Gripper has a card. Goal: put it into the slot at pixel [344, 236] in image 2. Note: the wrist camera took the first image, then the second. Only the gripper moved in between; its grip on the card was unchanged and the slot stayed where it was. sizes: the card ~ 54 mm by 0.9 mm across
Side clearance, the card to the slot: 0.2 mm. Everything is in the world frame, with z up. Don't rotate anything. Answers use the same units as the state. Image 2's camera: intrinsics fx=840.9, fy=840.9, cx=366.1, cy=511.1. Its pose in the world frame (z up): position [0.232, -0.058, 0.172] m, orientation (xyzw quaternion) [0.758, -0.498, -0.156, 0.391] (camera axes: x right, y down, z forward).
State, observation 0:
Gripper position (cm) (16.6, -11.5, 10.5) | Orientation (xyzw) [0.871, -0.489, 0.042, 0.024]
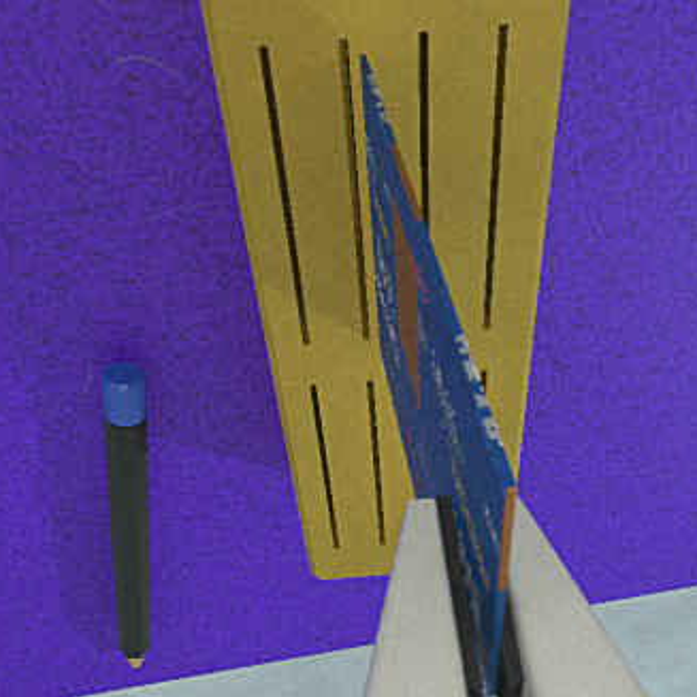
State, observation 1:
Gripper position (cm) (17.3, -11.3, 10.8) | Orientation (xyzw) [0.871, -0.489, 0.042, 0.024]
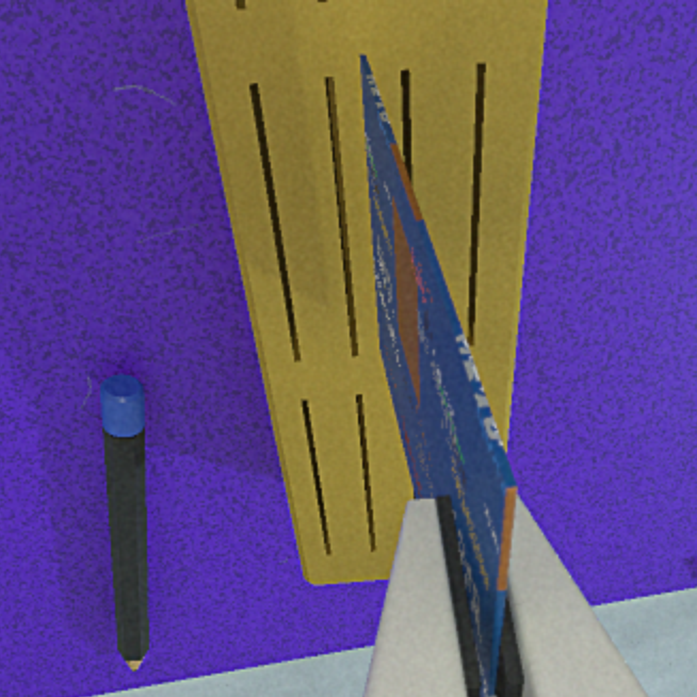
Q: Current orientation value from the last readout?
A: [0.871, -0.489, 0.042, 0.024]
